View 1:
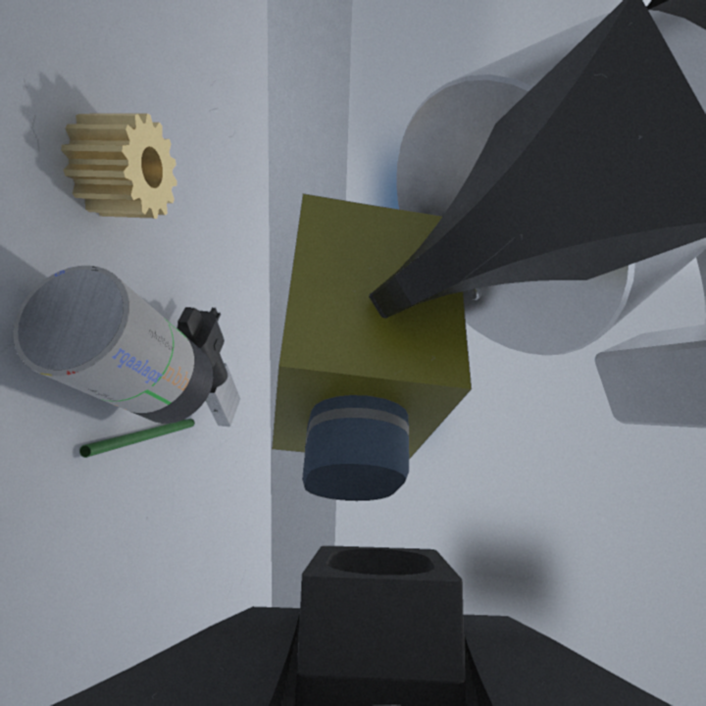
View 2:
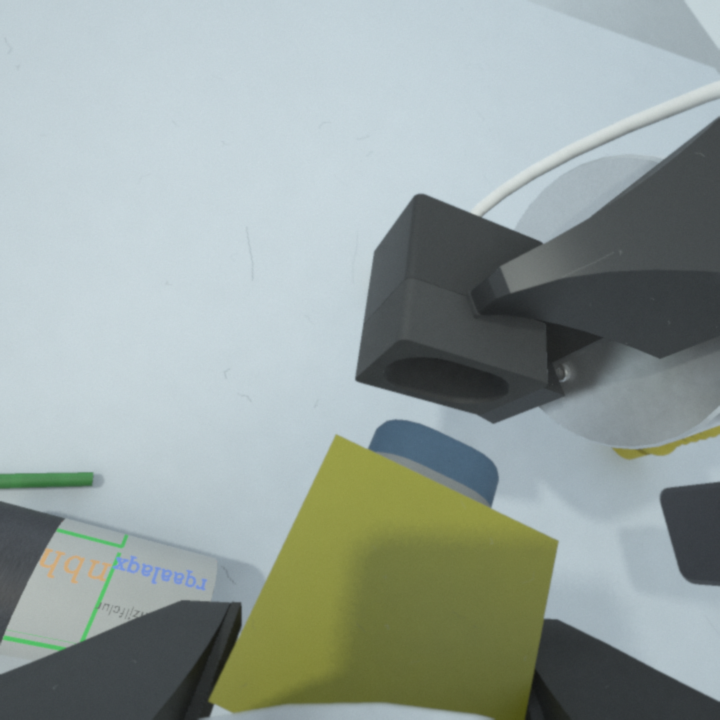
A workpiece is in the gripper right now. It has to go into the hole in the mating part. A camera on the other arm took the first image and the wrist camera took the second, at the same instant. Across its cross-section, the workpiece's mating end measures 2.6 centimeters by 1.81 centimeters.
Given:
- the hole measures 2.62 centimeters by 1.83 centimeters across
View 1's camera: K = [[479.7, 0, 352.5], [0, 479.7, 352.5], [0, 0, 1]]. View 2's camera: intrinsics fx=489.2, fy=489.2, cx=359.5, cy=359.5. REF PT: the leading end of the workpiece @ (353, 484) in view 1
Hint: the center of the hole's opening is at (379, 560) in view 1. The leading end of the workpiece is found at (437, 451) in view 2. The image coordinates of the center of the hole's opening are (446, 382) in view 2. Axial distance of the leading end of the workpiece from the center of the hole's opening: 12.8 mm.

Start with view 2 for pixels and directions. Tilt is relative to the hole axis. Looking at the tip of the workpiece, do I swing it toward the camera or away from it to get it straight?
Toward

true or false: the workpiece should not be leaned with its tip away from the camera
true

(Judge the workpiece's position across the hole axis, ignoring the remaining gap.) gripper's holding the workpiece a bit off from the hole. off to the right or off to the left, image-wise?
to the left

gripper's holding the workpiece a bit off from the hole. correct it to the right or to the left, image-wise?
to the right

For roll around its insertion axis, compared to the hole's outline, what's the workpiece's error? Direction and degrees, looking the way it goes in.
Counterclockwise 11°

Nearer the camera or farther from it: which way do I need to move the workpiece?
Nearer the camera.

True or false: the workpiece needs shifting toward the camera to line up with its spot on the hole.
True

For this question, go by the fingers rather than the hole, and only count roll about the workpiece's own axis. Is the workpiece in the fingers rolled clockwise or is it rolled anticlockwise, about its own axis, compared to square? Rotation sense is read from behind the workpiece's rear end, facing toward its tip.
clockwise

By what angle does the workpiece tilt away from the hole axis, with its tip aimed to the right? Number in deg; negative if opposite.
14

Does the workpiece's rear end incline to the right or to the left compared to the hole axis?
left

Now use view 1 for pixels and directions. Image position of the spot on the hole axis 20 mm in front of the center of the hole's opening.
(380, 445)

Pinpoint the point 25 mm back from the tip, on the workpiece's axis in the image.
(358, 364)

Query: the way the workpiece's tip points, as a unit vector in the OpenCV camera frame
[-0.04, 0.86, -0.51]

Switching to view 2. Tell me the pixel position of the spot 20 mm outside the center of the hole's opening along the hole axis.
(439, 481)

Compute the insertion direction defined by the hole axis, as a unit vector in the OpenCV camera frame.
[0.13, -0.90, 0.42]

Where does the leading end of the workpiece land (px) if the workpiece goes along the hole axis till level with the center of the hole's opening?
(441, 391)

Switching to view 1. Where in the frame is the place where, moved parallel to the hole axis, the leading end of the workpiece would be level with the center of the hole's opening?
(351, 560)
